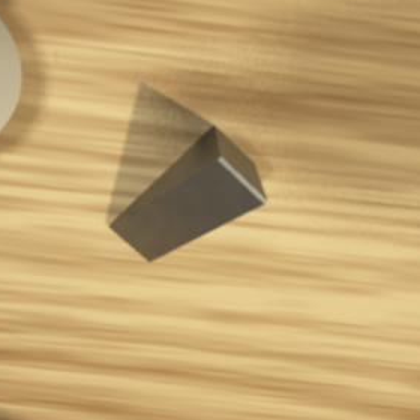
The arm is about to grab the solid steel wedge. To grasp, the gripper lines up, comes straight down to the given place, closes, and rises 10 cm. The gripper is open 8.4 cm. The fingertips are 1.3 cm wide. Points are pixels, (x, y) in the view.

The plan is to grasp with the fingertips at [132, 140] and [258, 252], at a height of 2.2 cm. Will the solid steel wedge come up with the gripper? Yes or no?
Yes
